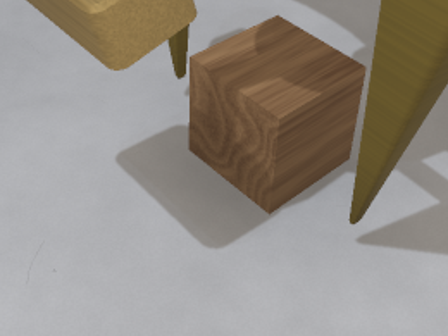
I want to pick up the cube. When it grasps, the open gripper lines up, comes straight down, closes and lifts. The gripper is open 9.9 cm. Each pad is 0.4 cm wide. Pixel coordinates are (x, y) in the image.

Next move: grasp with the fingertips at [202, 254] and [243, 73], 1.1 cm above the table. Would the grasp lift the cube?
No
